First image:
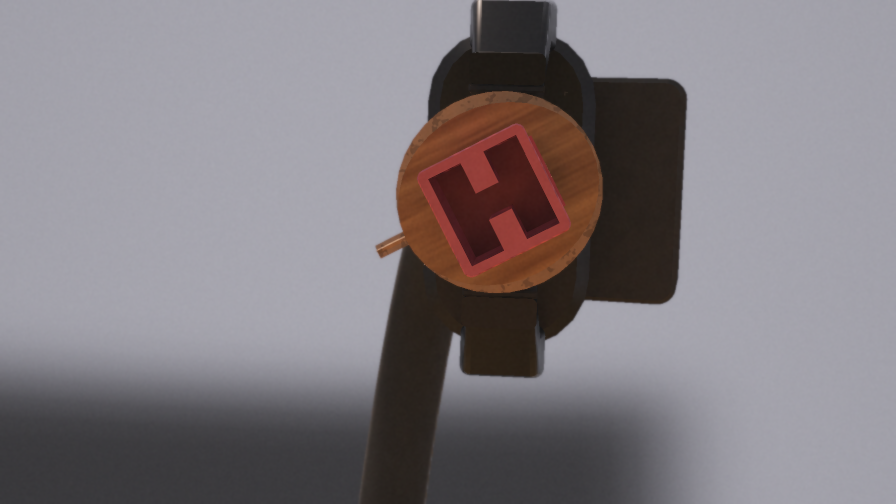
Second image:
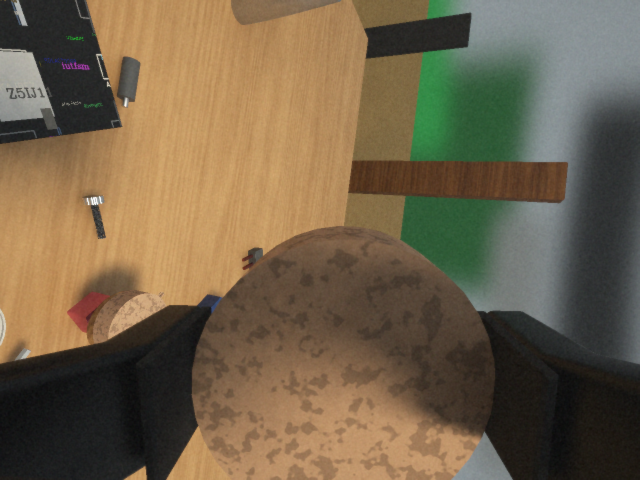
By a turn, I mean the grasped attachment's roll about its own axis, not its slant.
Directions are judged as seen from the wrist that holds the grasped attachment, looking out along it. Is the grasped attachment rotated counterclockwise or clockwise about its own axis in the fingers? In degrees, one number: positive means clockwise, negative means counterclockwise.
28
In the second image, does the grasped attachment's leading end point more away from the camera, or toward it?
Away
